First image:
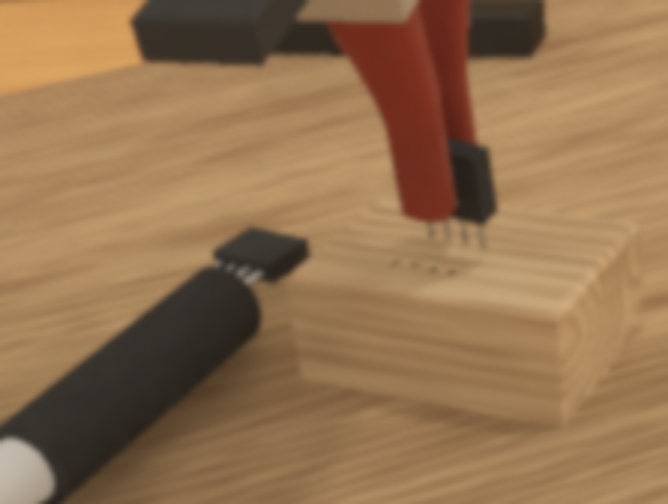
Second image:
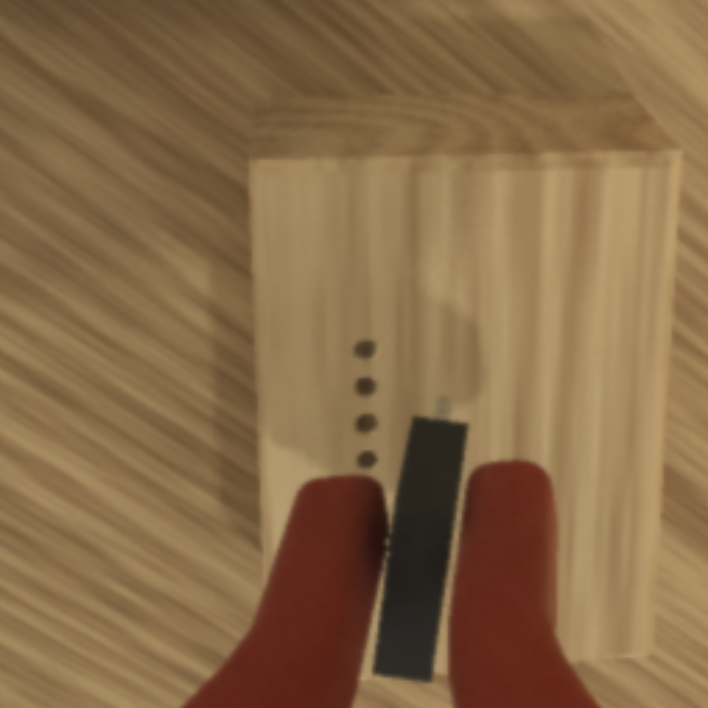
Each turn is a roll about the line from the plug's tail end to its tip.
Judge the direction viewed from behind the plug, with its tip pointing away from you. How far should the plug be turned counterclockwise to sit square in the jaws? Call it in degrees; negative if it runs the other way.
15

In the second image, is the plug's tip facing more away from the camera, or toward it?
Away

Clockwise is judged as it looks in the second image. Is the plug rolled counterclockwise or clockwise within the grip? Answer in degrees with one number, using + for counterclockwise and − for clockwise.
-15
